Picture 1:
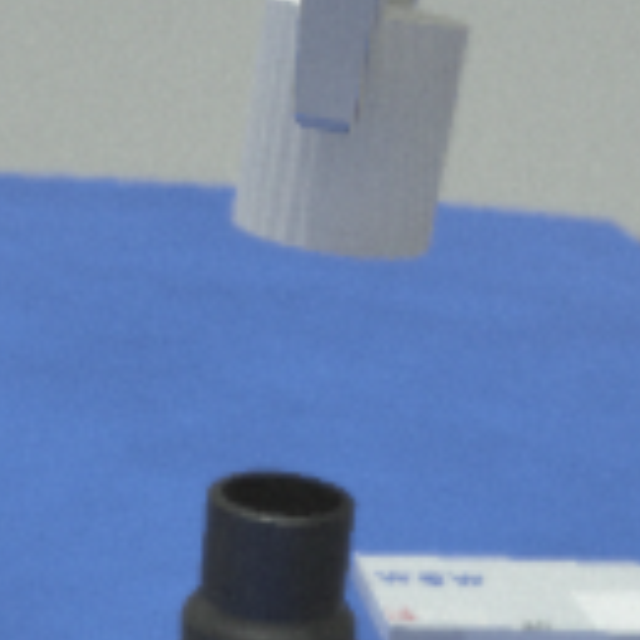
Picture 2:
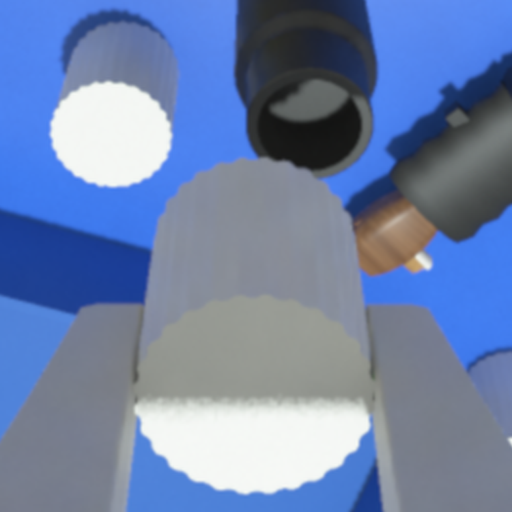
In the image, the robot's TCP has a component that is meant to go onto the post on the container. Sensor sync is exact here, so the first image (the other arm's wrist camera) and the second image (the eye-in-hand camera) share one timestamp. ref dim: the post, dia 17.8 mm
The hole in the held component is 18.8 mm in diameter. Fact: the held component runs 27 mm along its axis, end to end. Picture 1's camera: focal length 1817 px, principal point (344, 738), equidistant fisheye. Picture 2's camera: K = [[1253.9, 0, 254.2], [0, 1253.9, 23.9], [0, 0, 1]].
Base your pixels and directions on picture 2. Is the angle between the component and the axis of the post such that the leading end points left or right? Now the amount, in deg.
0°
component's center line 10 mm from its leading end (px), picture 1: (344, 150)
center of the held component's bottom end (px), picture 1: (330, 233)
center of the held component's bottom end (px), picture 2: (254, 246)
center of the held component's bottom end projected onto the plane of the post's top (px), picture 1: (304, 477)

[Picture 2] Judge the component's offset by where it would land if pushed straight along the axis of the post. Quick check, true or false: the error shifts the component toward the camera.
True

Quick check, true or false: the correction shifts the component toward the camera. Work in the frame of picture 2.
False

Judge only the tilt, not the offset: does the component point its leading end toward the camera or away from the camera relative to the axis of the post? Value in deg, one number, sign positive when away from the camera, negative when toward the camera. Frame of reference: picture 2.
3
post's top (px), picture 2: (309, 126)

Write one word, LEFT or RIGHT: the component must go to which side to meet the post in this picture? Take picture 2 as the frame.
RIGHT
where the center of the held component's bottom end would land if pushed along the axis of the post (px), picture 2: (255, 117)
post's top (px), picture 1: (281, 494)
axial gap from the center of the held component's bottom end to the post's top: 30.5 mm
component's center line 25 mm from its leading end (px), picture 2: (254, 384)
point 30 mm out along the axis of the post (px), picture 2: (319, 254)
